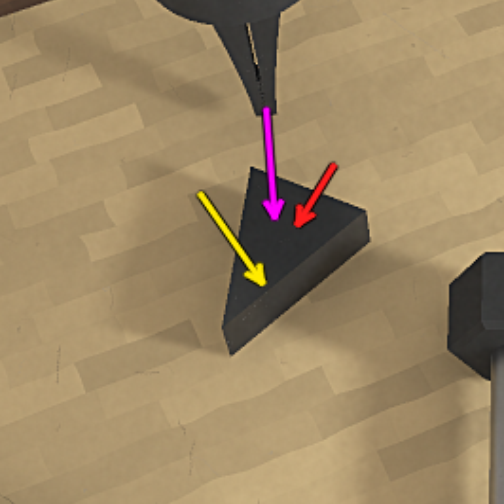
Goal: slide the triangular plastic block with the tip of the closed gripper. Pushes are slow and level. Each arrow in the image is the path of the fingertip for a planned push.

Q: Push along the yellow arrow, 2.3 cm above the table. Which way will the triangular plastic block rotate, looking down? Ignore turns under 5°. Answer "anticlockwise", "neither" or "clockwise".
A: anticlockwise
